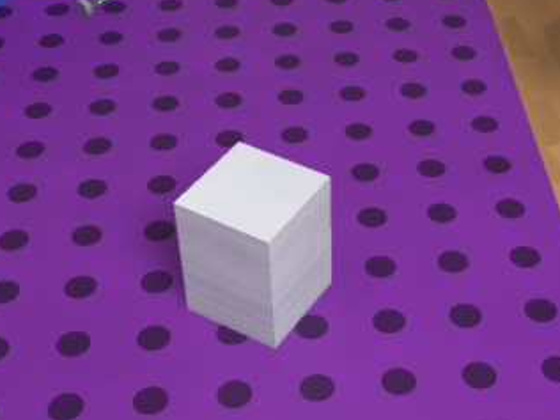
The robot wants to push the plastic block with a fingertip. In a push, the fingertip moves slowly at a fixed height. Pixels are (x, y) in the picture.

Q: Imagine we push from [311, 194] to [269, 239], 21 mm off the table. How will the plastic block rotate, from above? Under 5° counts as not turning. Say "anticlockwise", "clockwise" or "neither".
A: neither
